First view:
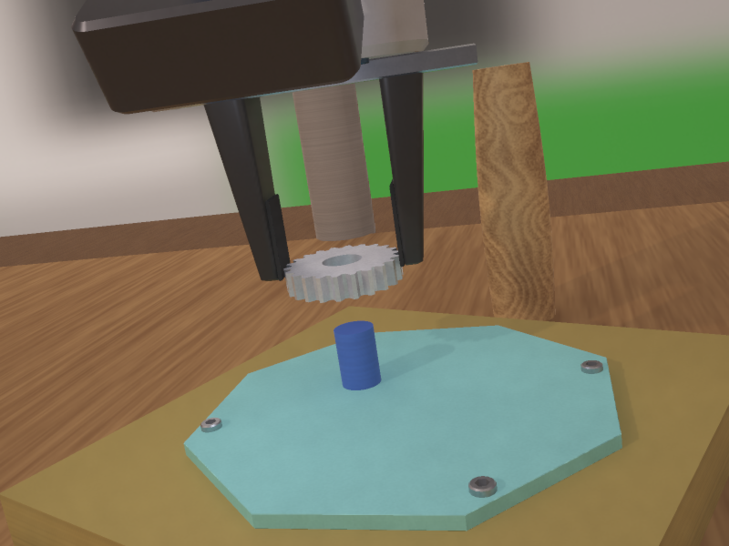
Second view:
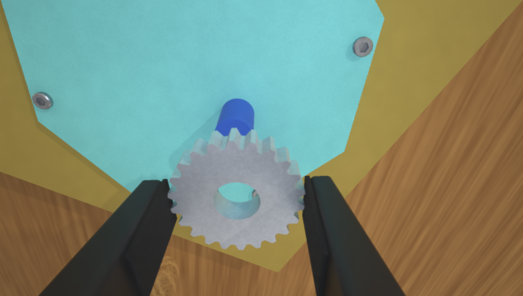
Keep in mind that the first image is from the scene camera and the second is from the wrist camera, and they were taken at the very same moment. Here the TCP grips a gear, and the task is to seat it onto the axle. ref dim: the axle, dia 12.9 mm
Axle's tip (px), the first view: (353, 327)
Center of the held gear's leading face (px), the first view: (345, 282)
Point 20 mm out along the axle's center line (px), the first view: (344, 268)
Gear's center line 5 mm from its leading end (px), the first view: (343, 268)
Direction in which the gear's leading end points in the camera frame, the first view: [0.15, 0.95, 0.27]
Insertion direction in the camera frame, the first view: [0.14, 0.96, 0.25]
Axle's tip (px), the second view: (233, 137)
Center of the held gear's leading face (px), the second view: (238, 185)
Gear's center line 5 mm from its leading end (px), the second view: (237, 195)
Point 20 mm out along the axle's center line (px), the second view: (227, 171)
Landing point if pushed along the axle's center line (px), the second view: (241, 163)
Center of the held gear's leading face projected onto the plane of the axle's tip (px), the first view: (351, 318)
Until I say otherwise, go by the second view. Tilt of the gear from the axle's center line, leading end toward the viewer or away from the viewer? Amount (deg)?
1° away
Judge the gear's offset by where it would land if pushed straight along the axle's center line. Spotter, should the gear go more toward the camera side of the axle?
Yes
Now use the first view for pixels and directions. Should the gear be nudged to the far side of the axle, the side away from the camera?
No
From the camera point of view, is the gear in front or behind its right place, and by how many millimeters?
Behind, 10.5 mm
